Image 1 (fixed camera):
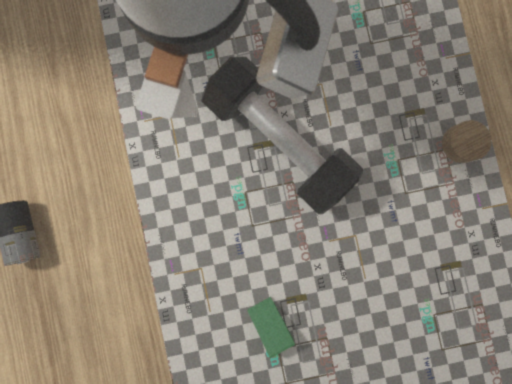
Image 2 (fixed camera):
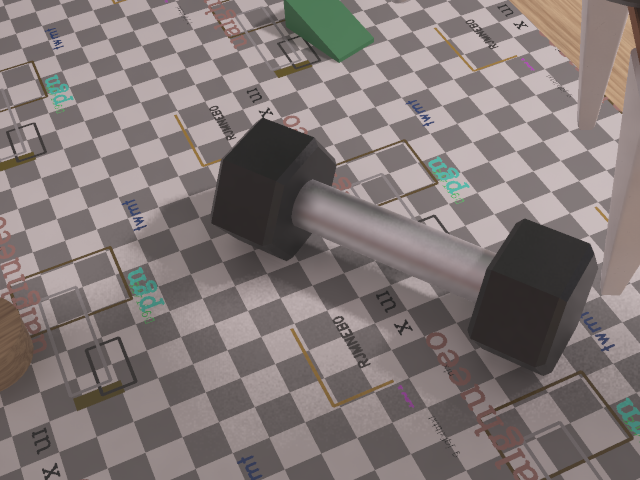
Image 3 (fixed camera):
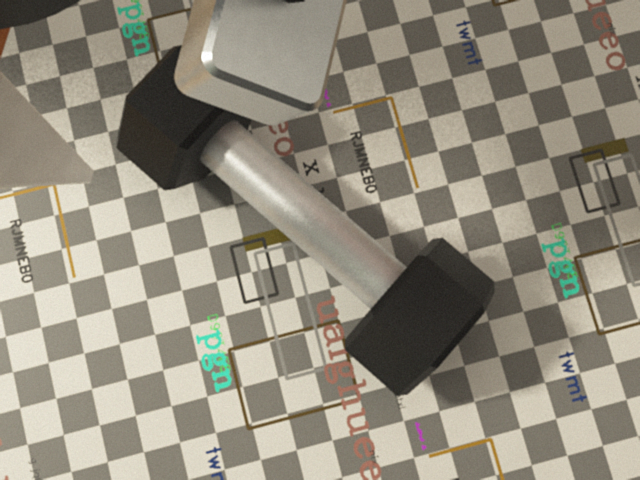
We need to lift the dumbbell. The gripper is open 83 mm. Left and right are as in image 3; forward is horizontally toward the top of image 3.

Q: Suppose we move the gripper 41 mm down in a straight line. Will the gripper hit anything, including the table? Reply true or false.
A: false
